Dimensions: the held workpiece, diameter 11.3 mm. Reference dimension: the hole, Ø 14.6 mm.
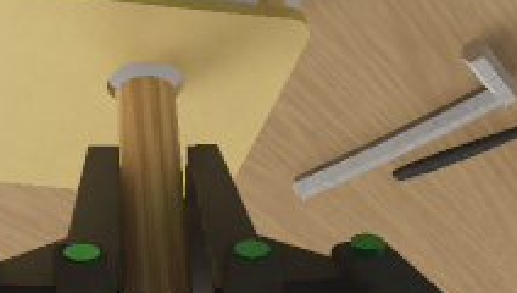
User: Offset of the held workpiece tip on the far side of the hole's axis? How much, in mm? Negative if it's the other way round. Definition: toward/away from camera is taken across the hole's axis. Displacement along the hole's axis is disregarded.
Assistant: +1.2

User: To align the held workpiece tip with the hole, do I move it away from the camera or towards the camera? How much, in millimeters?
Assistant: 1.2 mm towards

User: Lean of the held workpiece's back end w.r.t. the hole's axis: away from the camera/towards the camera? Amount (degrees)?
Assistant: 0 deg
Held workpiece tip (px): (145,94)
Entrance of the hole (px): (145,84)
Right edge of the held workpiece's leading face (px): (175,91)
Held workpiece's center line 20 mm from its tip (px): (150,183)
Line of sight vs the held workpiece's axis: 53 deg
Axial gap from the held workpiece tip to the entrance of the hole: 1.3 mm
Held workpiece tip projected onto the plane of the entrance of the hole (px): (144,88)
